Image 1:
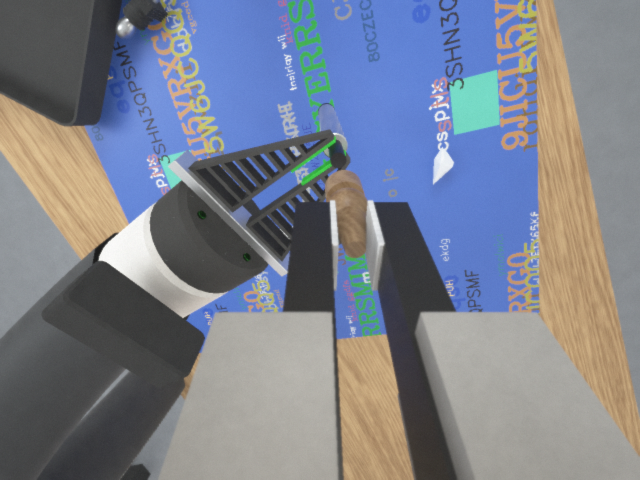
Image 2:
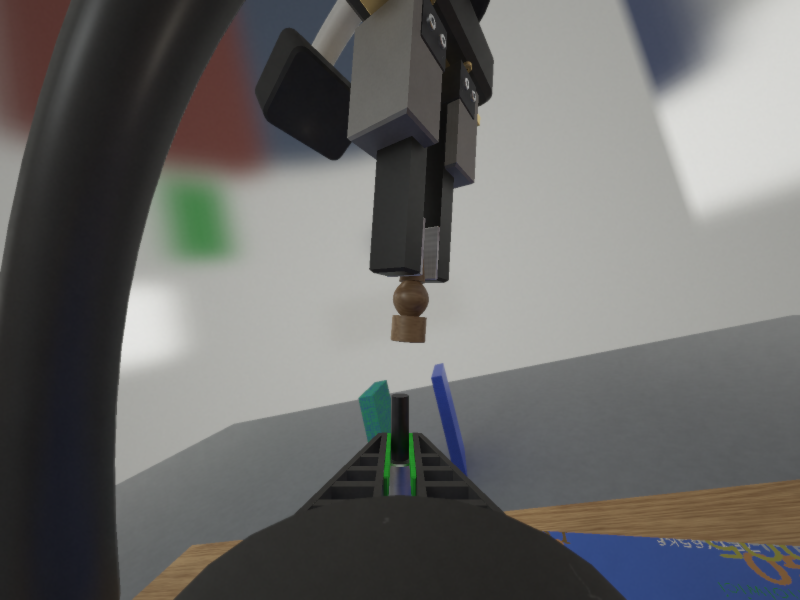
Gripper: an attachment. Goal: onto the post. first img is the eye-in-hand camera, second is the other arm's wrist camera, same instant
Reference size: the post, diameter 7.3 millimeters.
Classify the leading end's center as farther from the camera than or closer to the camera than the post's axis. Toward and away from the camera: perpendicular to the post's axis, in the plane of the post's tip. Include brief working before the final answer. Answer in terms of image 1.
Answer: Image 1: leading end at (343, 186), post at (338, 160)
Image 2: leading end at (407, 341), post at (399, 395)
Let g be the gap along the axis, d the offset away from image 1's camera, and s the offset to the right in image 1
s ≈ -0.6 mm
In image 1 it looks 10.3 mm out along the axis: 0.3 g + 0.95 d + 0.01 s = 10.3
In image 2 it looks 21.4 mm out along the axis: 0.98 g - 0.08 d + 0.2 s = 21.4
Solving: g = 22.3 mm, d = 3.8 mm
So: farther

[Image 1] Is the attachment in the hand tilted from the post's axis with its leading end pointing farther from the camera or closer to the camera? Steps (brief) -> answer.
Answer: Leading end at (343, 186)
30 mm back along its center line: (351, 228)
If it were straight, that would be at (351, 221)
The difference has a component of 7.2 px farther from the camera
At about 2.72 px/mm, that's 7.2 / 2.72 = 2.6 mm
Its rear end leans asin(2.6 / 30) = 5° that way, so its leading end points closer to the camera
So: closer
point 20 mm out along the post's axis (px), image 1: (342, 175)
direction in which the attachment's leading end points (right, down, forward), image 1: [-0.03, -0.59, 0.81]
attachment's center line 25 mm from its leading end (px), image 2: (412, 282)
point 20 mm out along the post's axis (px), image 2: (399, 346)
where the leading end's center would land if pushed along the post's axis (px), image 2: (407, 396)
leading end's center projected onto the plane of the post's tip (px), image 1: (338, 168)
